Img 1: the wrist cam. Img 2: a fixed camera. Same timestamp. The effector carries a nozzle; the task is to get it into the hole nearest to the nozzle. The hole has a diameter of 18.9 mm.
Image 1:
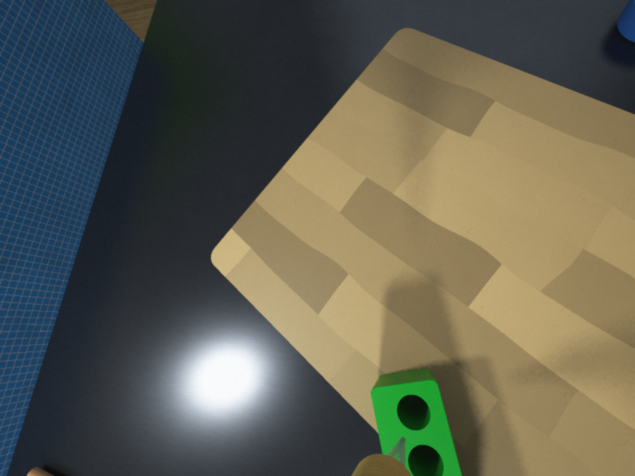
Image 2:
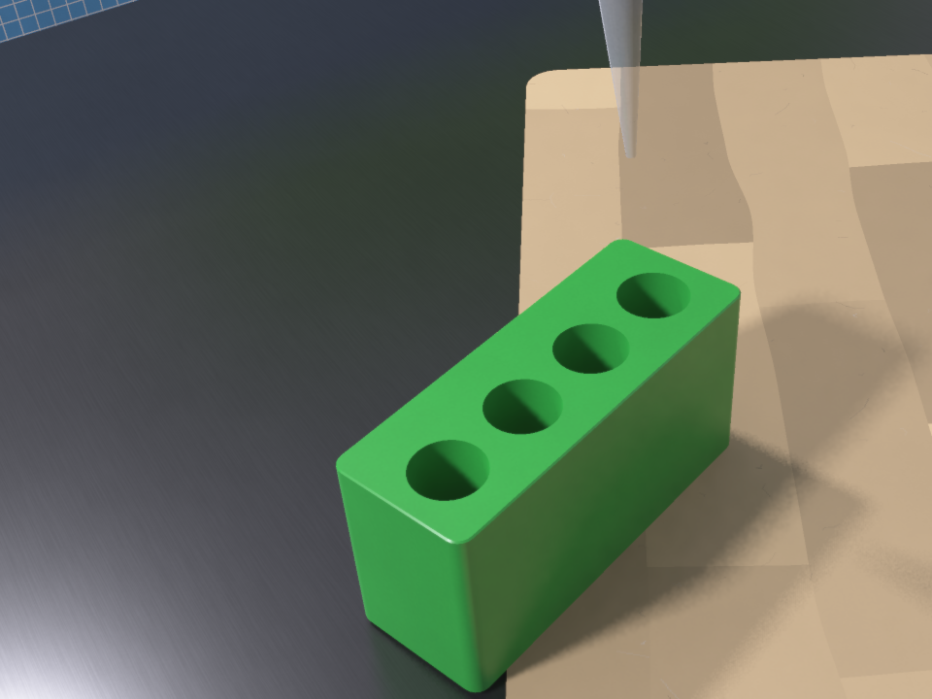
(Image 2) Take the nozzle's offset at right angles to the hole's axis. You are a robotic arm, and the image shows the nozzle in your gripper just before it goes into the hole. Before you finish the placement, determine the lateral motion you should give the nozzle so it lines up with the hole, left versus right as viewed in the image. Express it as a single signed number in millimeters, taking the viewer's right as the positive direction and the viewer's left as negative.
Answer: +6.0 mm

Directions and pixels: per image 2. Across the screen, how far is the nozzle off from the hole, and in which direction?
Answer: 6.0 mm to the left

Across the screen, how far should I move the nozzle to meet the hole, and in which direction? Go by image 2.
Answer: 6.0 mm to the right

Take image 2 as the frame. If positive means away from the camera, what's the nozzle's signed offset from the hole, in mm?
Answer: +2.1 mm

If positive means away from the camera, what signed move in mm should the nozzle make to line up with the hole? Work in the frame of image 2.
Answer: -2.1 mm

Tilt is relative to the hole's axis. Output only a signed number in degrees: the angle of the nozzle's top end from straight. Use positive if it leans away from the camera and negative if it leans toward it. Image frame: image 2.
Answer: 4.2

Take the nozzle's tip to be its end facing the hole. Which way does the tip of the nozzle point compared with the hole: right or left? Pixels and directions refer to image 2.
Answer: Right

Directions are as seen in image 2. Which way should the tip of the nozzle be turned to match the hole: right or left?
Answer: Left
